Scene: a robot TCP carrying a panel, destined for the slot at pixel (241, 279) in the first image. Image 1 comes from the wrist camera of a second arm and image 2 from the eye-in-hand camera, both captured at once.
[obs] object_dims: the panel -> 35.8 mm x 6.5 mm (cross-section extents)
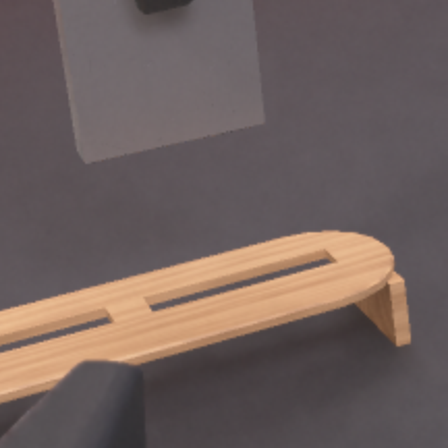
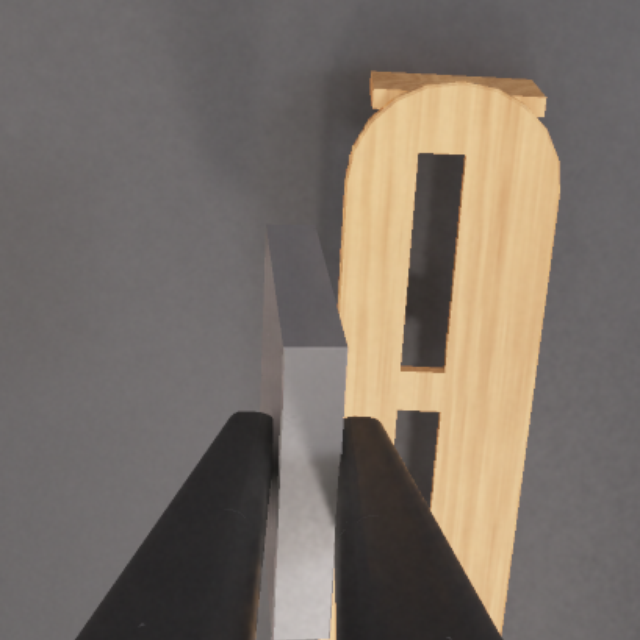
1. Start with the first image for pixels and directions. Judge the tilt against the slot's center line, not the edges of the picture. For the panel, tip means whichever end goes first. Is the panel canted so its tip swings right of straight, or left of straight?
Left

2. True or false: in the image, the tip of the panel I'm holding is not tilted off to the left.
False

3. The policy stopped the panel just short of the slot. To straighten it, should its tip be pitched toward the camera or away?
Its tip should be pitched toward the camera.

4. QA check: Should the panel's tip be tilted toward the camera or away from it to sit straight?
The tip should be tilted 5.7° toward the camera.

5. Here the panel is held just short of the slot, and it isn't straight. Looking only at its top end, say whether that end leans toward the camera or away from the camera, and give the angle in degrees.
Toward the camera, 5.7°

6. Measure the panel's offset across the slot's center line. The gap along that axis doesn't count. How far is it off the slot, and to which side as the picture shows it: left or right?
8.8 mm to the left

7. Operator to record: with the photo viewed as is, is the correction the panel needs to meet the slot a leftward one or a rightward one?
Rightward

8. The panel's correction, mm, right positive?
8.8 mm

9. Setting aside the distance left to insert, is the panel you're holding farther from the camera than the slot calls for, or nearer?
Farther

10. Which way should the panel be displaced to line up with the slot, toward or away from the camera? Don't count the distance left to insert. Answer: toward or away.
toward

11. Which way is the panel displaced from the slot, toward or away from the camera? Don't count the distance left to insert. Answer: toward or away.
away
